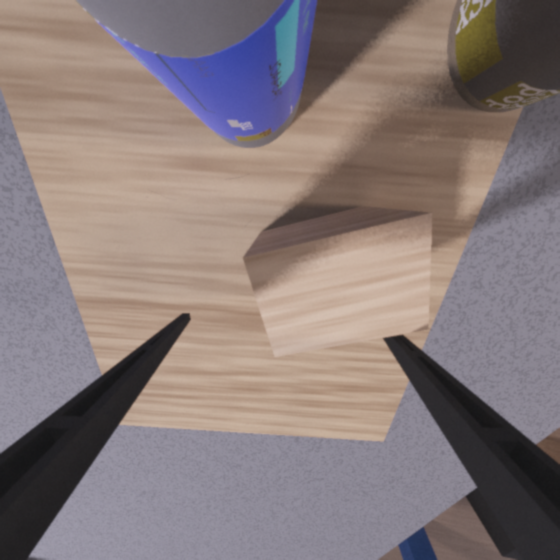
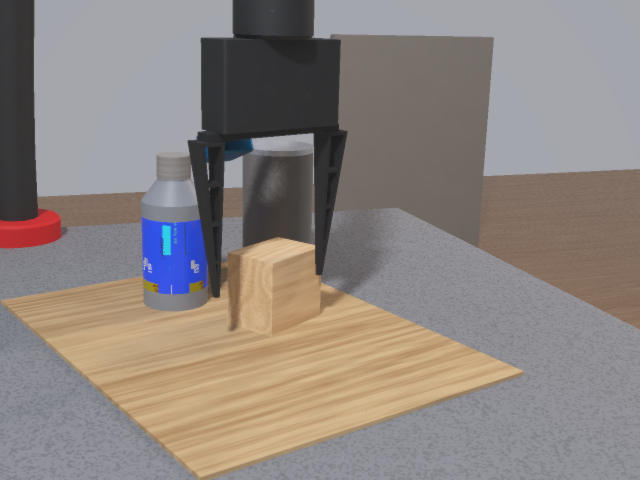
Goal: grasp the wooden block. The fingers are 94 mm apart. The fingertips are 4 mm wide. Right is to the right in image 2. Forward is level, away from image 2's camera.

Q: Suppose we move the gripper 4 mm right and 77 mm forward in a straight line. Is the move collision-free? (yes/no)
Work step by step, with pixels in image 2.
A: Path of the gripper's tip: (269, 285) to (279, 257)
Height above the table: 39 mm to 39 mm
After 6 mm, a finger hits the wooden block at (315, 248).
Answer: no
